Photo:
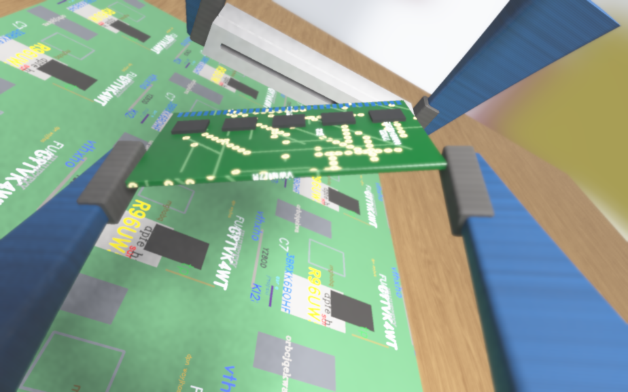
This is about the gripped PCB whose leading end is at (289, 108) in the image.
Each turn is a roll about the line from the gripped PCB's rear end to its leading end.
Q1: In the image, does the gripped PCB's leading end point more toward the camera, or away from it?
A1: away
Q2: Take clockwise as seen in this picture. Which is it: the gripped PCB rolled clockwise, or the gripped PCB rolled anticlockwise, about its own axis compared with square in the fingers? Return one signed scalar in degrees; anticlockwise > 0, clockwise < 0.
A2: 1
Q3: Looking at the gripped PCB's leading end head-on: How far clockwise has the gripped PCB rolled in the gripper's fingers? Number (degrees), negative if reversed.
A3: 1
